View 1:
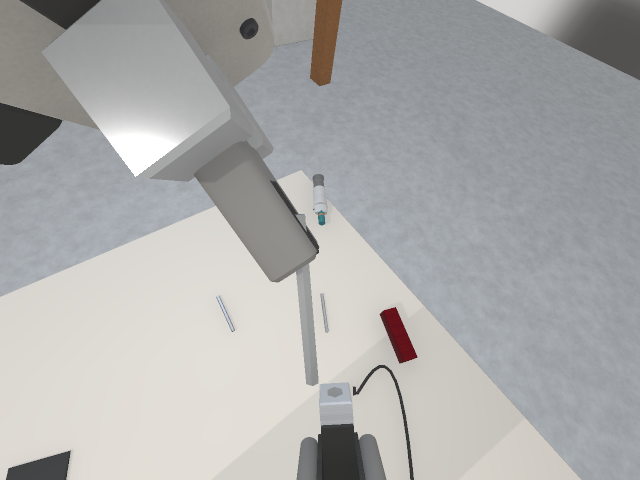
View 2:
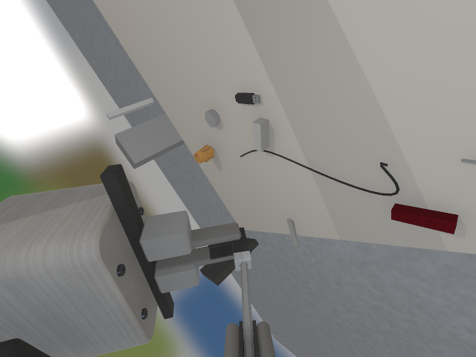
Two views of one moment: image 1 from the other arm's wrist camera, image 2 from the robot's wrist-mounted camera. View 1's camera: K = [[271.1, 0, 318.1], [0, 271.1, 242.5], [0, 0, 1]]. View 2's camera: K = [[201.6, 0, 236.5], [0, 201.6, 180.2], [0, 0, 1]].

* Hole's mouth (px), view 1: [334, 392]
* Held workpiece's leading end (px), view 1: [312, 381]
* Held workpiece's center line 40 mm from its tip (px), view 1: [298, 222]
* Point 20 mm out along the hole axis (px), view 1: [329, 313]
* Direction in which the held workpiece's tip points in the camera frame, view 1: [0.07, 0.98, 0.18]
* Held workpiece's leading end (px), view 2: [244, 263]
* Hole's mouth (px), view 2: [243, 265]
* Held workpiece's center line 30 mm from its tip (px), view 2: [248, 335]
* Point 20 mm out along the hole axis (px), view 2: [251, 305]
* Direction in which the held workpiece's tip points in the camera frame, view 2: [-0.02, -0.50, 0.87]
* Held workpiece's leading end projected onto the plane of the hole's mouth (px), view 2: [243, 258]
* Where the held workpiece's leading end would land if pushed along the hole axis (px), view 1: [313, 393]
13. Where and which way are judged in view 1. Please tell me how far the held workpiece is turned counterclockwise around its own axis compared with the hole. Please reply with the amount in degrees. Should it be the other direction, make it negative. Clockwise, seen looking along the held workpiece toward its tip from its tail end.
3
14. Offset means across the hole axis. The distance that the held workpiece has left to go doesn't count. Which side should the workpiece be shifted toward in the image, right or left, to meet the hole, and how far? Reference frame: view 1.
Right, 5.4 mm
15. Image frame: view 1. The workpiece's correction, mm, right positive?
5.4 mm
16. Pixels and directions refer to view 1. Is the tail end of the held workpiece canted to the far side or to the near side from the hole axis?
Near side
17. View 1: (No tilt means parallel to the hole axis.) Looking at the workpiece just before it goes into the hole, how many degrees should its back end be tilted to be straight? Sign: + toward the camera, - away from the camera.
-7°
